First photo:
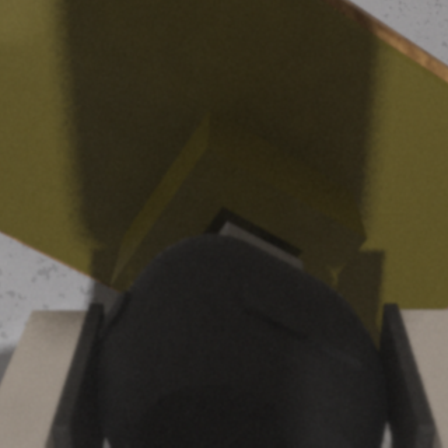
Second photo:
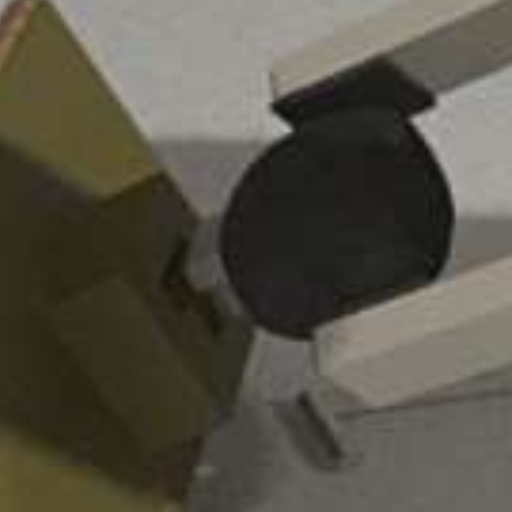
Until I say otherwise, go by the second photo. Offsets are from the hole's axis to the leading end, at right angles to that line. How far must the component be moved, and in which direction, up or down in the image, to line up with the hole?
1.2 mm down
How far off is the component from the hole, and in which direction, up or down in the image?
1.2 mm up
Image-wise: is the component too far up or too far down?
Too far up
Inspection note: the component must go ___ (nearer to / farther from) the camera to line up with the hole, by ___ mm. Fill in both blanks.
Farther from, 0.8 mm
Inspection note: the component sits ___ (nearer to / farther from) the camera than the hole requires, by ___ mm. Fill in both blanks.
Nearer to, 0.8 mm
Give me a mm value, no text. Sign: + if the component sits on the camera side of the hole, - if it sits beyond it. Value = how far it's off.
0.8
